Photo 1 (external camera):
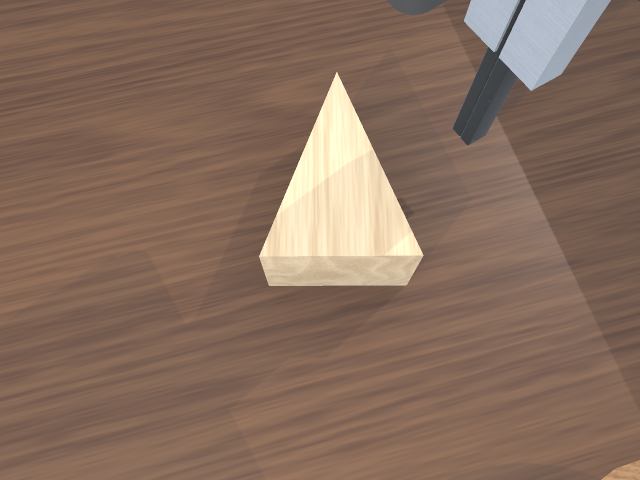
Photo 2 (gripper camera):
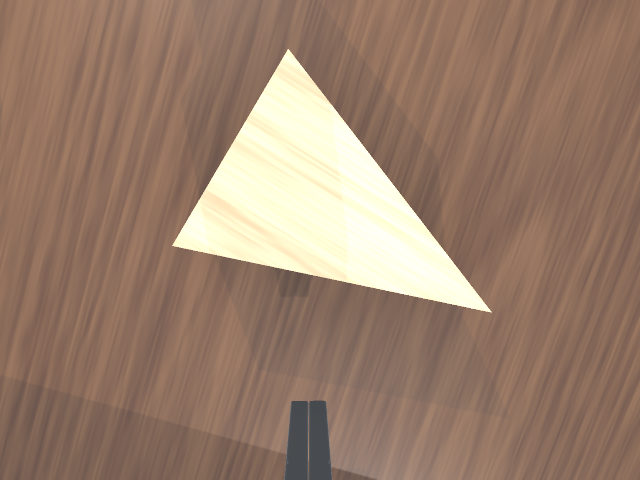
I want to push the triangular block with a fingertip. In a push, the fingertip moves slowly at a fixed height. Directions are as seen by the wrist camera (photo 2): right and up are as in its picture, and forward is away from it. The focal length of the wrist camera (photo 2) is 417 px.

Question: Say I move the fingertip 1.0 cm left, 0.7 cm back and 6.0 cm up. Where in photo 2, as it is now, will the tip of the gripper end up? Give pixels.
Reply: (268, 198)

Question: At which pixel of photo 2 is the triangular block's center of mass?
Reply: (318, 204)

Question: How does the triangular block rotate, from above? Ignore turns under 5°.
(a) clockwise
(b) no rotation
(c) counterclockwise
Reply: a
